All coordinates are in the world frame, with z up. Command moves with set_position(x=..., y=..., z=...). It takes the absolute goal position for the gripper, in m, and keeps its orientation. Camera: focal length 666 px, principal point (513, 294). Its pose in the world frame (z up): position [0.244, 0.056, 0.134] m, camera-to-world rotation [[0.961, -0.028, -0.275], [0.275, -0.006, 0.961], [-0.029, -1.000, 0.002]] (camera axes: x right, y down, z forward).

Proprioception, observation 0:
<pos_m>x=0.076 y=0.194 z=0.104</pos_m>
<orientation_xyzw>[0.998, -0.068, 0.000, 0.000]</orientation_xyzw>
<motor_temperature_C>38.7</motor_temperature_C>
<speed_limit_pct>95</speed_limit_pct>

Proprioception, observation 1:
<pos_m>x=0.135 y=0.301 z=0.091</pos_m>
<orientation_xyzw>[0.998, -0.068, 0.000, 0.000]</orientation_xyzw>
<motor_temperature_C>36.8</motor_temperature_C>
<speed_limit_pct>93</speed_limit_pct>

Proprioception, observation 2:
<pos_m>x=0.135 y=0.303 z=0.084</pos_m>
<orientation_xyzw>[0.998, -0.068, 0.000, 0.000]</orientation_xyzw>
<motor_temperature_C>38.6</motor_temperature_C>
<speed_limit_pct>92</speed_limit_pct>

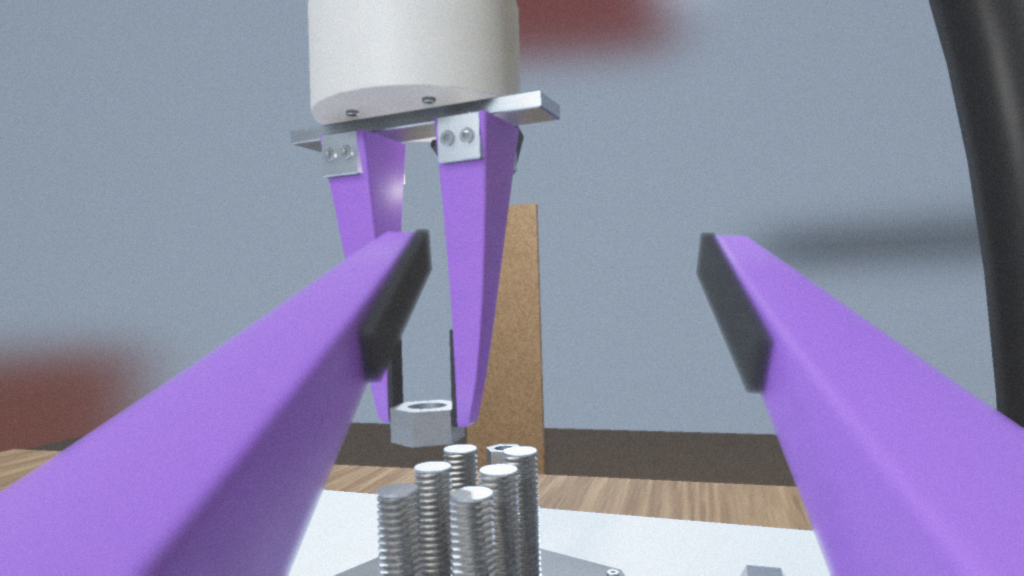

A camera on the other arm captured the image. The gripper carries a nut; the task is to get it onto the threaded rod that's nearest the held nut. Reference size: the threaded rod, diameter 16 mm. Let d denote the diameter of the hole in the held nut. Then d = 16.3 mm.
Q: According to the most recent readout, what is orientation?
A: [0.998, -0.068, 0.000, 0.000]

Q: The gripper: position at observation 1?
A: x=0.135 y=0.301 z=0.091

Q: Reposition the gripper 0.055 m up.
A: set_position(x=0.135, y=0.303, z=0.139)
